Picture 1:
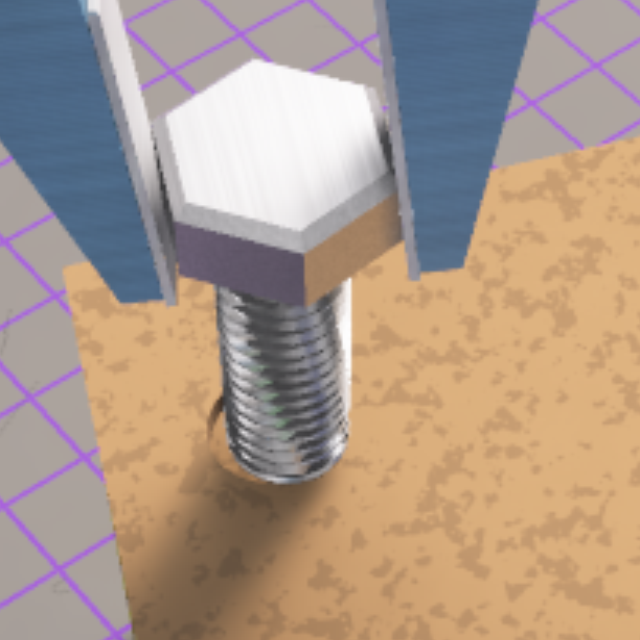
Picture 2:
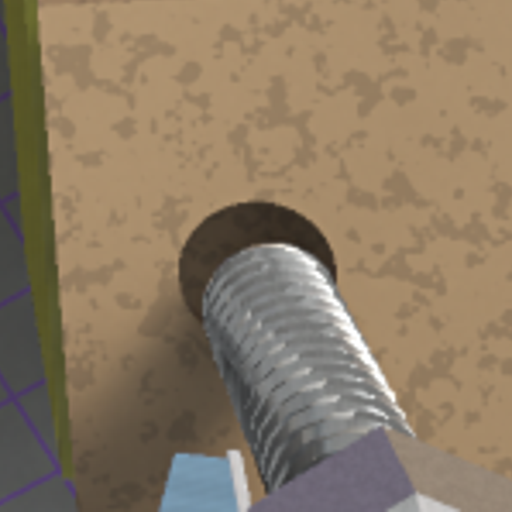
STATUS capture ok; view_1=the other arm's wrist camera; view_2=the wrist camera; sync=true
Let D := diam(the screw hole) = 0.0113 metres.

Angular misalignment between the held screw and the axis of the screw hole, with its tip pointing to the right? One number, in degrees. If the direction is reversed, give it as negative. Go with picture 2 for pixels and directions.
-6

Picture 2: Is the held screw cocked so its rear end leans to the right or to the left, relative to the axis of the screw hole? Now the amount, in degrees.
6° right

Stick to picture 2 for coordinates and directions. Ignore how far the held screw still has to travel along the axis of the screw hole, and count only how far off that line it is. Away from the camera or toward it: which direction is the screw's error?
Away from the camera.

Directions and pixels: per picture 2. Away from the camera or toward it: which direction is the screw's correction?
Toward the camera.

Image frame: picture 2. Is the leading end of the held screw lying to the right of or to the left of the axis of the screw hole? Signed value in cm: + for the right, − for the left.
0.0

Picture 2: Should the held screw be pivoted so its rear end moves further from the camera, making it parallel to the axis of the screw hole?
No
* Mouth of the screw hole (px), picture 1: (277, 424)
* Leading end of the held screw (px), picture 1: (287, 437)
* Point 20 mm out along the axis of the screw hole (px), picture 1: (240, 264)
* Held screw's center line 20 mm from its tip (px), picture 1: (281, 274)
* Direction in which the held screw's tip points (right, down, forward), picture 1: [-0.05, 0.52, 0.86]
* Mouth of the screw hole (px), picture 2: (256, 274)
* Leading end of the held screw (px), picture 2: (267, 302)
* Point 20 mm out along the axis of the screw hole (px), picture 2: (301, 447)
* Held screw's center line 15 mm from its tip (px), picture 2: (326, 433)
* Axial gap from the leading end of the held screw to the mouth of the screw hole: 0.1 cm
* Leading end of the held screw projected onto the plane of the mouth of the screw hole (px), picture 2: (266, 298)
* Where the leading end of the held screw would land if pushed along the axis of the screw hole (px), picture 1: (288, 441)
